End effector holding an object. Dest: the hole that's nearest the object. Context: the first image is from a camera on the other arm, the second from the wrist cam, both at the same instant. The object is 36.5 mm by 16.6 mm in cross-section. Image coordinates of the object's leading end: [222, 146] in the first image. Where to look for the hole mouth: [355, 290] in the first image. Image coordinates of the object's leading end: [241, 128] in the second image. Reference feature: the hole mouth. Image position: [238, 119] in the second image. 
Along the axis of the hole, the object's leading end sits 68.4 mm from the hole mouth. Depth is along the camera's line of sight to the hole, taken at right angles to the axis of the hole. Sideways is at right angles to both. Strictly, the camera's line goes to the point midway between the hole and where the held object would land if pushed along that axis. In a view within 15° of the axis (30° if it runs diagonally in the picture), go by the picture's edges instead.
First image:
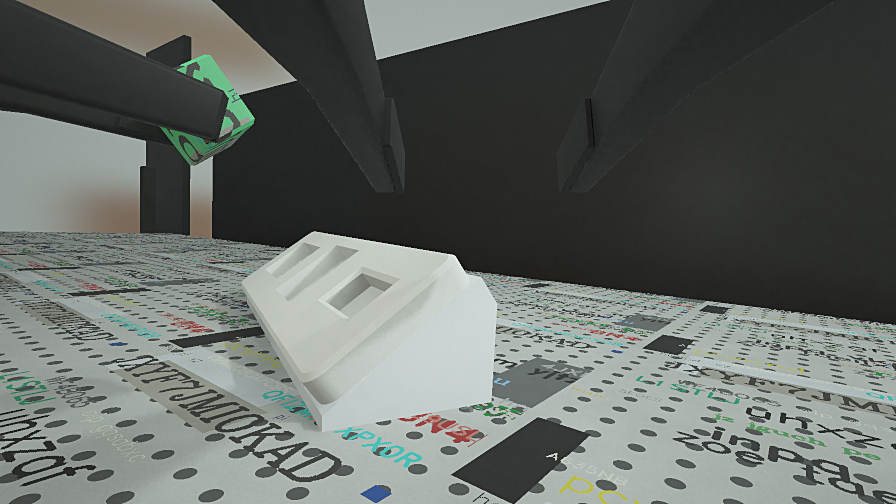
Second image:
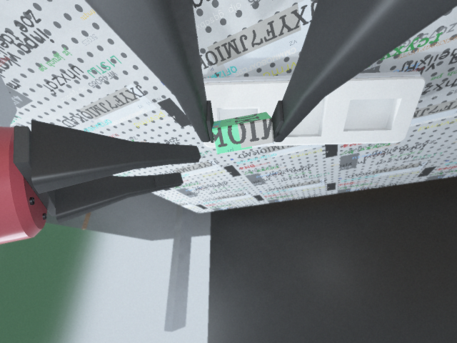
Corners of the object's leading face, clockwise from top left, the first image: [211, 146], [253, 123], [230, 146], [194, 165]
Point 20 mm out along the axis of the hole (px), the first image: [325, 249]
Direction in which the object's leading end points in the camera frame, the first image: [0.48, 0.80, 0.35]
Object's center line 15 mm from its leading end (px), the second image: [242, 133]
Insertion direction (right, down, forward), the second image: [0.00, -0.44, 0.90]
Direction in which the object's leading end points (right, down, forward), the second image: [0.00, -0.44, 0.90]
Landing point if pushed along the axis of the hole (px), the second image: [237, 111]
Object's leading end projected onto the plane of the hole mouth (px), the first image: [340, 302]
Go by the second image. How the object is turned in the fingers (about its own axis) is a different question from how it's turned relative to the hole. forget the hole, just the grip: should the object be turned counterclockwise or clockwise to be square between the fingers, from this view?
clockwise
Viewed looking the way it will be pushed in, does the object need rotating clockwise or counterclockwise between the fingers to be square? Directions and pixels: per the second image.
clockwise
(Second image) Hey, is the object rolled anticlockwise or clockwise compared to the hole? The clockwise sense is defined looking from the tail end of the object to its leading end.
Anticlockwise
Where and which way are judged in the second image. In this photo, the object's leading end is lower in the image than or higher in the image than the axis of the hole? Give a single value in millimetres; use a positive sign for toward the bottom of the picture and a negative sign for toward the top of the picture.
-7.6
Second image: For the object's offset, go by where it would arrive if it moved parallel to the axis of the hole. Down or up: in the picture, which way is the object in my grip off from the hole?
up
